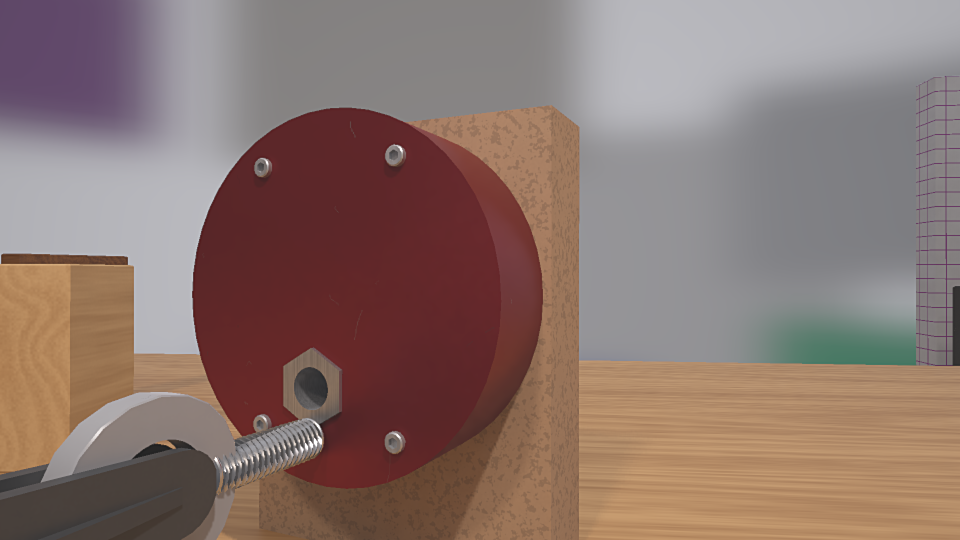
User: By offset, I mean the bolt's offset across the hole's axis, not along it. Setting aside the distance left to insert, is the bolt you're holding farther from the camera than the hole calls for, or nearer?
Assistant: Farther

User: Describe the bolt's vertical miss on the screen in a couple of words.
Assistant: Too far down
